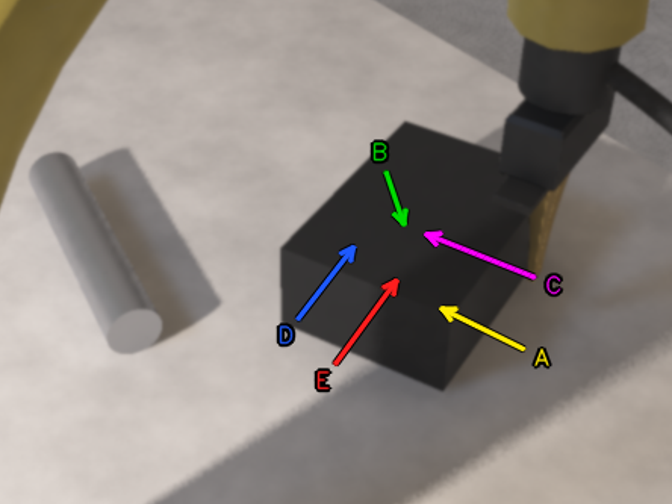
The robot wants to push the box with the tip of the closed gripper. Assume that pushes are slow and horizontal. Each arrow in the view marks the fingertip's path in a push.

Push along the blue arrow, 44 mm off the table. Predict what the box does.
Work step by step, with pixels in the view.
The push goes from [298, 318] to [353, 247].
In the view, it goes mostly up.
The center of mass is at [422, 246]. Projected to the push's height, it's at [423, 233].
The push's line passes left of the center of mass.
Pushing up, left of the center of mass, turns it clockwise.
Answer: It slides, and turns clockwise by about 15° (seen from above).
